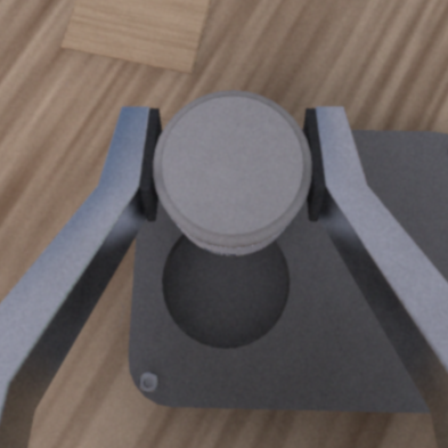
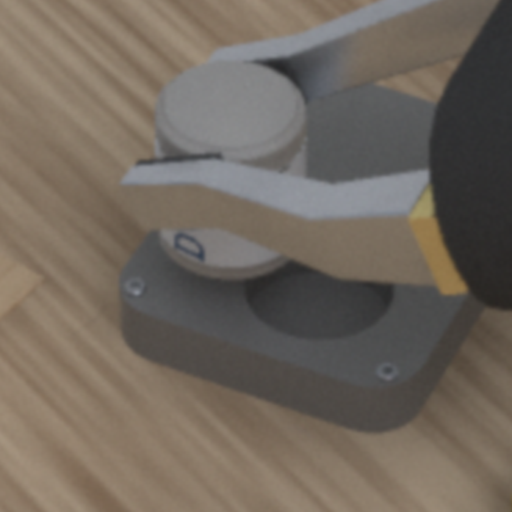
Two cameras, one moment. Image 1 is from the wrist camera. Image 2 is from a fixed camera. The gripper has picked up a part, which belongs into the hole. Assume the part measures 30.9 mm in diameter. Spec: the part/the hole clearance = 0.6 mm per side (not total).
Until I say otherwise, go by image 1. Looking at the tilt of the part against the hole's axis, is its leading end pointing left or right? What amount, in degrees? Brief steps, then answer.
Leading end at (232, 194)
30 mm back along its center line: (232, 169)
If it were straight, that would be at (232, 169)
The difference has a component of 0.0 px right
At about 4.98 px/mm, that's 0.0 / 4.98 = 0.0 mm
Its rear end leans asin(0.0 / 30) = 0° that way
Final answer: 0 degrees

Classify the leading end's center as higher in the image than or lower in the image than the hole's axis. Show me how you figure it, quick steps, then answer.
Leading end at (232, 194), hole at (226, 280)
Gap along the axis ≈ 5.1 mm
Pushed straight in, it lands at (232, 197)
Its miss has a component of 83.4 px up in the image
Scale that way ≈ 3.97 px/mm
Offset = 83.4 / 3.97 = 21.0 mm
Final answer: Higher

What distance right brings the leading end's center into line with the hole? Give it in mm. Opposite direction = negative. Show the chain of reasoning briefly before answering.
Leading end at (232, 194), hole at (226, 280)
Gap along the axis ≈ 5.1 mm
Pushed straight in, it lands at (232, 197)
Its miss has a component of 6.4 px right
Scale that way ≈ 3.92 px/mm
Offset = 6.4 / 3.92 = 1.6 mm
Final answer: -1.6
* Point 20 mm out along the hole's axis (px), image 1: (225, 278)
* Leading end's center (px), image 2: (231, 236)
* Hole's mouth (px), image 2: (318, 287)
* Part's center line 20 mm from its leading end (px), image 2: (230, 163)
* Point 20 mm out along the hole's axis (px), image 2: (320, 216)
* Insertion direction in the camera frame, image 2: [-0.03, 0.61, 0.79]
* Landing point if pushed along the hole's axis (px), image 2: (231, 254)

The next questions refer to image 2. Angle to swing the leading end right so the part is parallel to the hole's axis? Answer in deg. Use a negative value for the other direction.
0

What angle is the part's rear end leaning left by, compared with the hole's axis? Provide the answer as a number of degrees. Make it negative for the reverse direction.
0
